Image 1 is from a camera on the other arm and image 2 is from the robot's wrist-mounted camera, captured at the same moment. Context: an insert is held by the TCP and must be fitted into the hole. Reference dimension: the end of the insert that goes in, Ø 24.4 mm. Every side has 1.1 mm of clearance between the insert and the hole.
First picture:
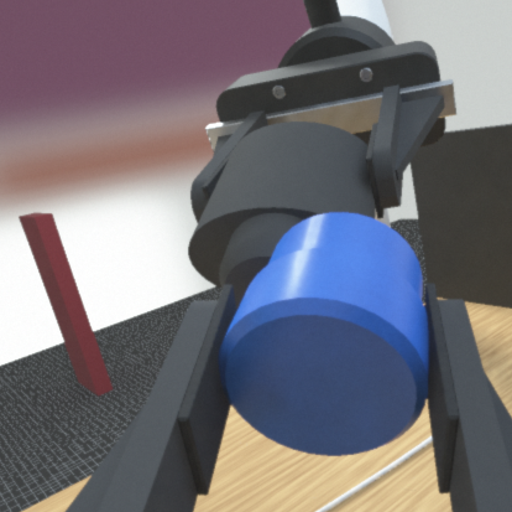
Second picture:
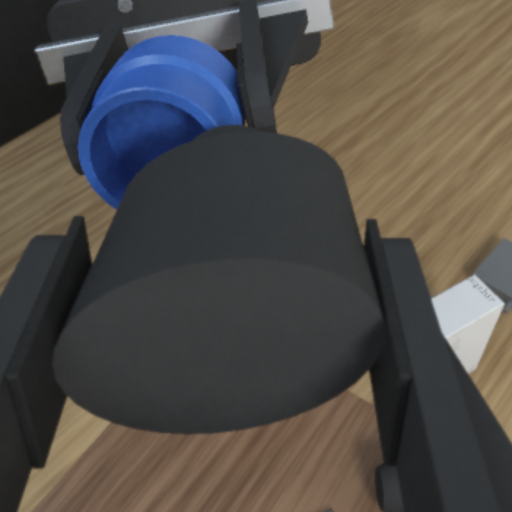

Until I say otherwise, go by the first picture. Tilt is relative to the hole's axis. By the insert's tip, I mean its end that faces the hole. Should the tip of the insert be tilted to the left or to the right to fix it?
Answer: The tip should be tilted to the left.

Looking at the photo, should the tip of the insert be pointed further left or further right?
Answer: It should be pointed further left.

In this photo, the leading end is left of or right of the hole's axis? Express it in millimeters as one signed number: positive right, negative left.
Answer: -14.0

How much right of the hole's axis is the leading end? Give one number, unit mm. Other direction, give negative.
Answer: -14.0

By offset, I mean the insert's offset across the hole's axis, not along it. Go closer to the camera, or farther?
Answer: Closer.

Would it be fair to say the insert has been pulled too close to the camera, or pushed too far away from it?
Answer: pushed

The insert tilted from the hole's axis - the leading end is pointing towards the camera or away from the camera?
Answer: Away

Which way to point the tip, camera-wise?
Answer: Toward the camera.
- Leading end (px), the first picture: (271, 294)
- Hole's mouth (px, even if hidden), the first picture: (345, 280)
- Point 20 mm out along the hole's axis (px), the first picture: (356, 233)
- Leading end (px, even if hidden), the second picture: (236, 173)
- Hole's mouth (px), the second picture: (154, 159)
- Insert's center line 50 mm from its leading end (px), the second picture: (223, 307)
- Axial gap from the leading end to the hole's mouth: 1.1 mm
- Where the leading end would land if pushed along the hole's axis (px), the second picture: (236, 171)
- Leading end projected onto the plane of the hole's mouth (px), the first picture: (270, 297)

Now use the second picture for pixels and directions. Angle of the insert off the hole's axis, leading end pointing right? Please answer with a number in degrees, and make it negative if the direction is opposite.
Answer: -1
